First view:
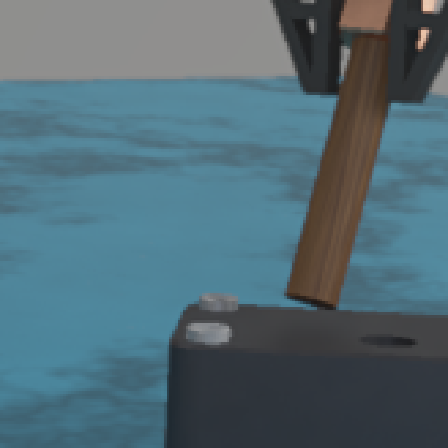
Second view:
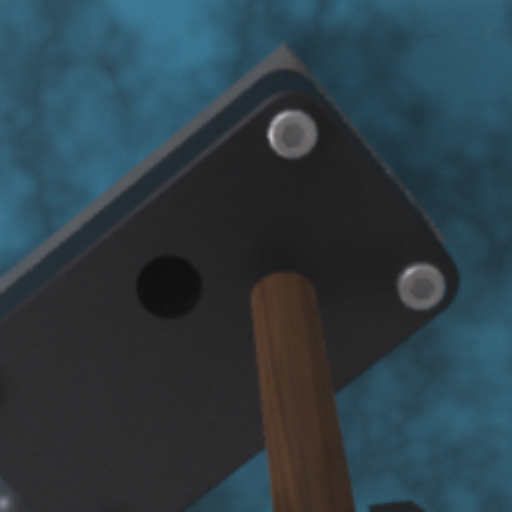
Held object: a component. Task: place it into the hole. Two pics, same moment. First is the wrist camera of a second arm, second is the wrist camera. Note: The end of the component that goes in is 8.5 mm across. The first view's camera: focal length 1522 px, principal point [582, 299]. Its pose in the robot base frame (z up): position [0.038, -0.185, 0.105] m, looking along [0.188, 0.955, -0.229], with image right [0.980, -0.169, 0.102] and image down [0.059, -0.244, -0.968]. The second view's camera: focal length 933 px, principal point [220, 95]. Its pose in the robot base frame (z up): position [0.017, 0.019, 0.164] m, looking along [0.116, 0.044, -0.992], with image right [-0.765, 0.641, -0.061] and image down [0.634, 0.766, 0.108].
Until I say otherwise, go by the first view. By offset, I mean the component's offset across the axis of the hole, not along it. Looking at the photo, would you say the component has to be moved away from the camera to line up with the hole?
No

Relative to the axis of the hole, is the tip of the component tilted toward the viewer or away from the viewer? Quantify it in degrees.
18.8° toward

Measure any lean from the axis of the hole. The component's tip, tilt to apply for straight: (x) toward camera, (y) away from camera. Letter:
y

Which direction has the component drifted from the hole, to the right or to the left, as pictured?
It has drifted to the left.

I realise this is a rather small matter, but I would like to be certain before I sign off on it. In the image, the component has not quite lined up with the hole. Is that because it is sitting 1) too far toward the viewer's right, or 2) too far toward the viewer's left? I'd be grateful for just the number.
2

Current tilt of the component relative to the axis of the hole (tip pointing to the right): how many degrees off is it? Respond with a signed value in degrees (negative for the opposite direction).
-10.5

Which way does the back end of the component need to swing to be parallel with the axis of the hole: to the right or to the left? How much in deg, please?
10.5° left
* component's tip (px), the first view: [310, 301]
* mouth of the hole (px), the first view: [387, 340]
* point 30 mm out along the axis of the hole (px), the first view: [401, 145]
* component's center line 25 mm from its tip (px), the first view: [350, 153]
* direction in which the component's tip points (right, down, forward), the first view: [-0.22, 0.96, -0.20]
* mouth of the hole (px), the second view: [169, 287]
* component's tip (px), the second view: [283, 296]
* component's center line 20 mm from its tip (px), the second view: [300, 421]
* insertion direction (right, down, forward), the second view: [0.01, -0.17, 0.99]
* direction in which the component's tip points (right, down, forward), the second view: [-0.04, -0.52, 0.86]
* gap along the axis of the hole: 4 mm
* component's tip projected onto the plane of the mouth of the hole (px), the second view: [281, 285]
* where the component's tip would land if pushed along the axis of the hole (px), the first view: [309, 325]
